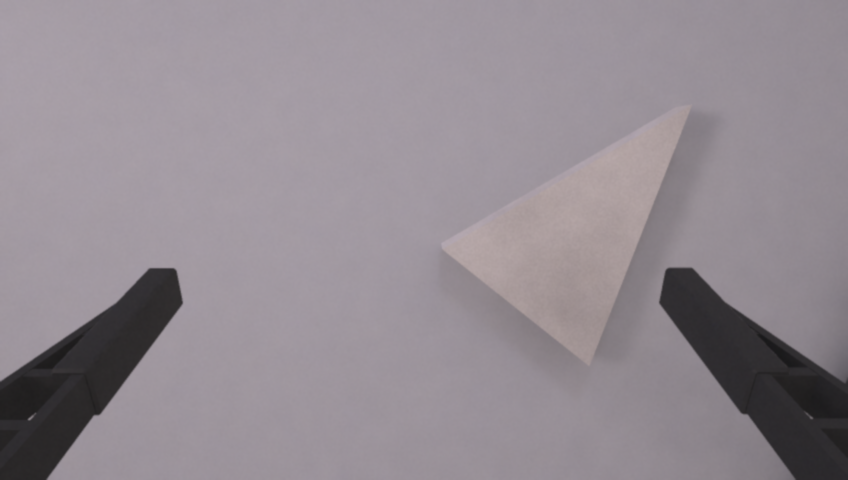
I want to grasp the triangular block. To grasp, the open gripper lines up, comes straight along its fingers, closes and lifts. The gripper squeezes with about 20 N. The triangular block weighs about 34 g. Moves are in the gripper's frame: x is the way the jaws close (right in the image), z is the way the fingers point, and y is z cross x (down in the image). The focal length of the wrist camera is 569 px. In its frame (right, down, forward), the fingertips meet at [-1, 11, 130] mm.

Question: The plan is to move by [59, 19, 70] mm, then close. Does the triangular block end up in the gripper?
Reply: Yes

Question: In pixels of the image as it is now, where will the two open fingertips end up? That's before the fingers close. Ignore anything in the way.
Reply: [431, 238] and [740, 238]

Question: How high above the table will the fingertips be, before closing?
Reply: 7 mm
